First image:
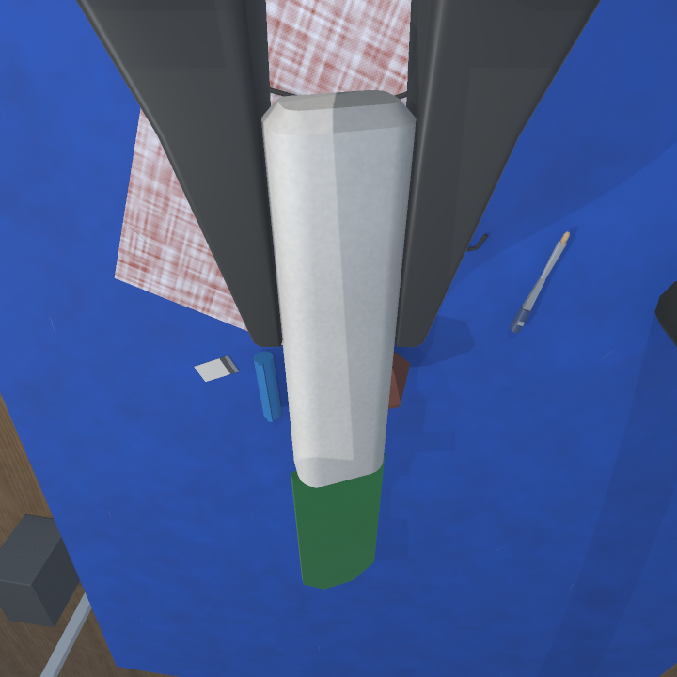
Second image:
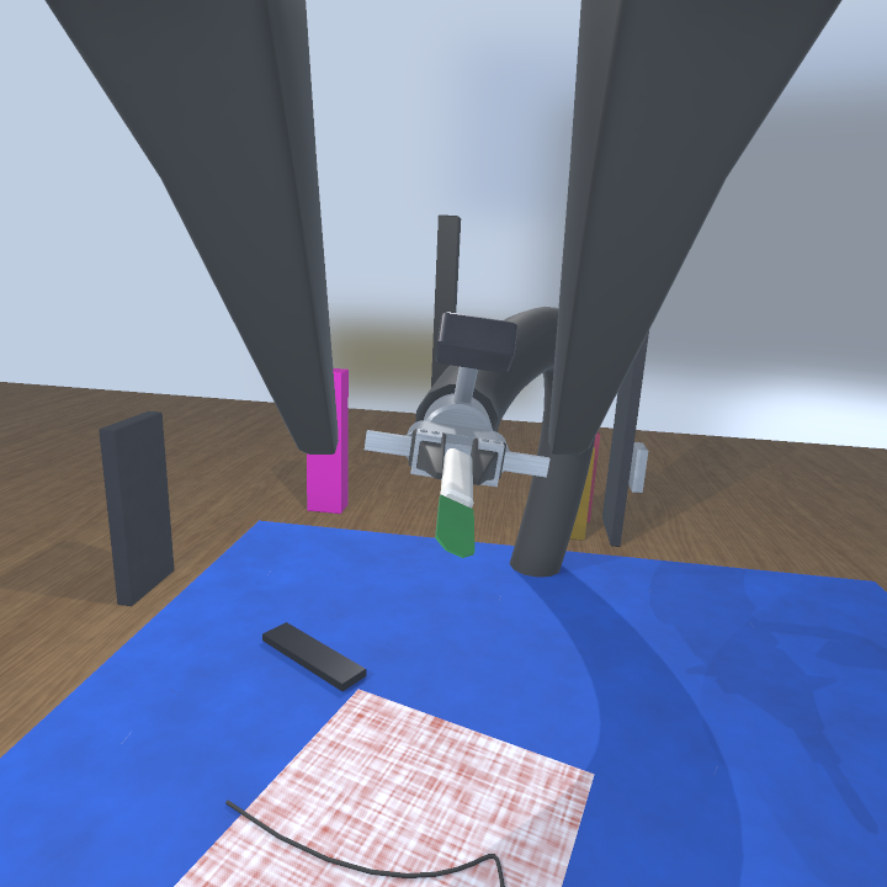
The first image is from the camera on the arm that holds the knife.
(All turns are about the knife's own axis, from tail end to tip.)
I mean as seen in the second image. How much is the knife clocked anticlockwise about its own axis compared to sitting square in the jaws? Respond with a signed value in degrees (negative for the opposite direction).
-17
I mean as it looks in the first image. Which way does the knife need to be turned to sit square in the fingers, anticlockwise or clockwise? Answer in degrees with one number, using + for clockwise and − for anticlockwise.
17
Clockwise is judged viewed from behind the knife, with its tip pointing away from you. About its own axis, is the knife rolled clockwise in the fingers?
no
